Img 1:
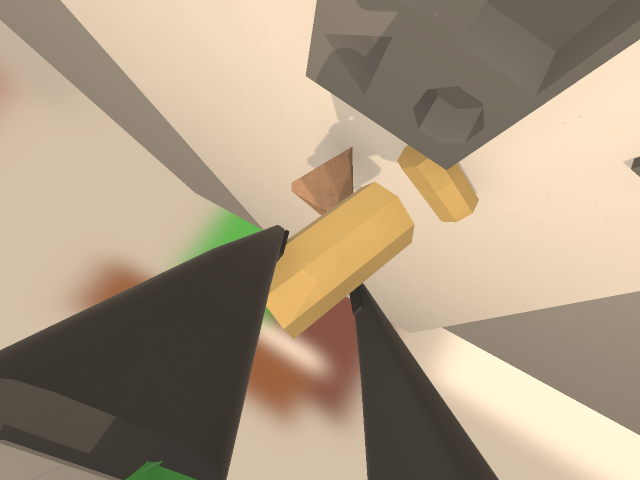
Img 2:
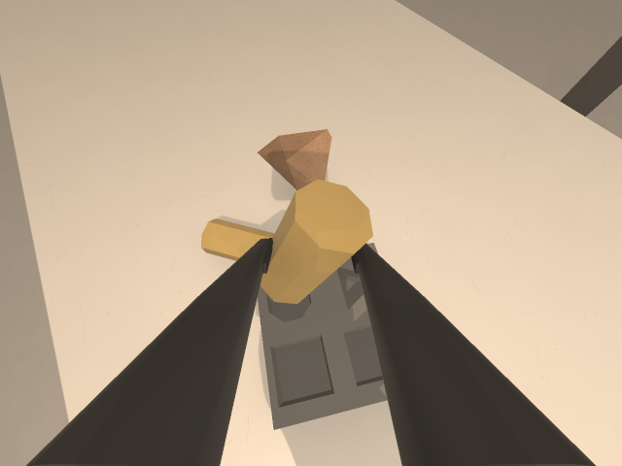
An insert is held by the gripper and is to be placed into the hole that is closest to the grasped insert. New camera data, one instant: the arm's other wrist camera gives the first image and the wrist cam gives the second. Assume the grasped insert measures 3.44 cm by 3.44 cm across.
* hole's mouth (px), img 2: (288, 298)
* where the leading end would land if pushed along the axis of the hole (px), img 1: (444, 110)
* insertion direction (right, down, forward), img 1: [0.51, -0.83, 0.23]

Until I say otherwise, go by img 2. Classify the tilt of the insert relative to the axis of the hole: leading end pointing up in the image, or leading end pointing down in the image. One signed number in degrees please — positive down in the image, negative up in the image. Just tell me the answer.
5

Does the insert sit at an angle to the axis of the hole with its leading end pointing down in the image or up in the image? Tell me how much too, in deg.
down, 5°
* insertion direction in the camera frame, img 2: [0.00, 0.45, 0.89]
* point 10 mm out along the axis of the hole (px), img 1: (439, 130)
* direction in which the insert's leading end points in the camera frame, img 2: [-0.35, 0.49, 0.79]
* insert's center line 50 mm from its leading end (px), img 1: (305, 275)

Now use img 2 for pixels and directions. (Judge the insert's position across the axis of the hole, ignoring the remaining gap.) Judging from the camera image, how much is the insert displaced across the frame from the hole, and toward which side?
4.5 mm toward the right
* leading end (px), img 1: (385, 214)
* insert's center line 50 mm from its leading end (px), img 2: (316, 237)
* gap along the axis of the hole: 71.5 mm

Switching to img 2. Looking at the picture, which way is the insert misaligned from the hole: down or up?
Down

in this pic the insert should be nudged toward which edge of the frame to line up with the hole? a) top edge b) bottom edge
a
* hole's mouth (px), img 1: (447, 117)

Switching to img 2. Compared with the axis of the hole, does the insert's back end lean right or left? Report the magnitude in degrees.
right, 21°
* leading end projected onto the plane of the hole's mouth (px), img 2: (293, 300)
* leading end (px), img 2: (287, 275)
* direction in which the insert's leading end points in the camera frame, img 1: [0.78, -0.58, 0.23]
